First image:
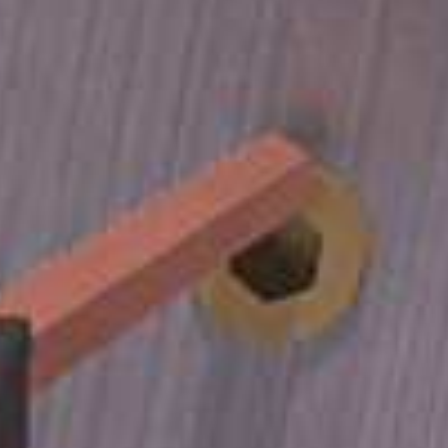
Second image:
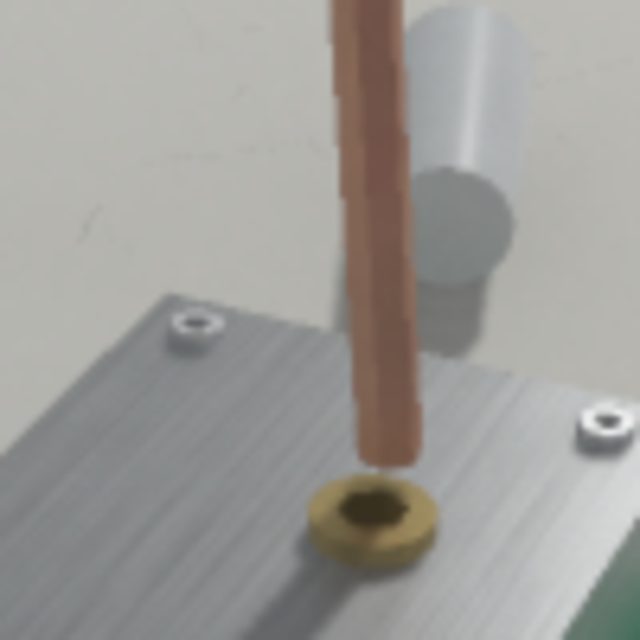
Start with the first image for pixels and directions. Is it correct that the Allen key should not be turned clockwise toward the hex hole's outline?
No

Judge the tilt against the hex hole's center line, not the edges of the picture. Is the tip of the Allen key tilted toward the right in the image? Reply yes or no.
yes

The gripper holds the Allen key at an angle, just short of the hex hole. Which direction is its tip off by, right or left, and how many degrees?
Right, 5 degrees

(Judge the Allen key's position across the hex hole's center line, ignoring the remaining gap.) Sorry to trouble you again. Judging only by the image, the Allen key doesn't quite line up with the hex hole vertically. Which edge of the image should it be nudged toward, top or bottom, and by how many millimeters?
Bottom, 4.4 mm

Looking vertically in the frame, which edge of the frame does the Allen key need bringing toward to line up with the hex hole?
The bottom edge
